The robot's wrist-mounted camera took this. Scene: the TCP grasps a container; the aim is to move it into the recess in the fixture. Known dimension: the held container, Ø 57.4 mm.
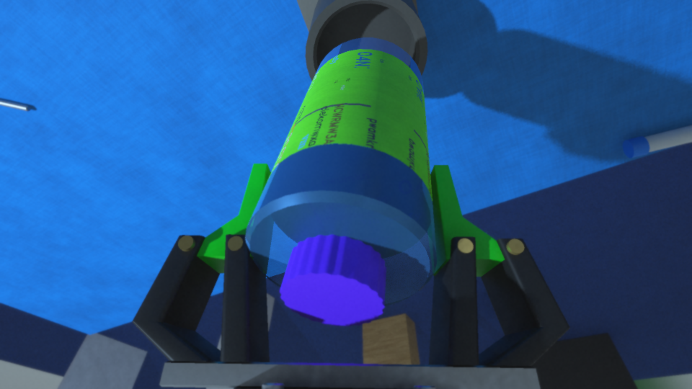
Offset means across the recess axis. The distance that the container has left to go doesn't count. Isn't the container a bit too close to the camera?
No

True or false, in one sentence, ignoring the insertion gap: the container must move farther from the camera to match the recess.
False, it must not move farther from the camera.

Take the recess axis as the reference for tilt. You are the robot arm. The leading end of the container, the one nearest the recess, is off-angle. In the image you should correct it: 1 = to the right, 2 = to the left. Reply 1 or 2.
2

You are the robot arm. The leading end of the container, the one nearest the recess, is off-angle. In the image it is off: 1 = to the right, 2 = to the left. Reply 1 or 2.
1

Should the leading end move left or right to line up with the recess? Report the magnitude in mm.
0 mm

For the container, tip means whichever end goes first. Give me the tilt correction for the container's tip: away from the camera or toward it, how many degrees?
Toward the camera, 2°

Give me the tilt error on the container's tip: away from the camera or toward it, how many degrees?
Away from the camera, 2°
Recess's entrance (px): x=366, y=59
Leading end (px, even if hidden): x=367, y=92
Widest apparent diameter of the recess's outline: 101 px
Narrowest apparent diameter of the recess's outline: 97 px
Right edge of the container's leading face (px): x=419, y=90
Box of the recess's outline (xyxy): [316, 4, 416, 103]
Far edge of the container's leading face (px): x=370, y=135
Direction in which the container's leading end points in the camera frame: [0.13, -0.69, 0.71]
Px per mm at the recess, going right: 1.6
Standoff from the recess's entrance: 38 mm
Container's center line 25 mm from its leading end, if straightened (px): x=369, y=118
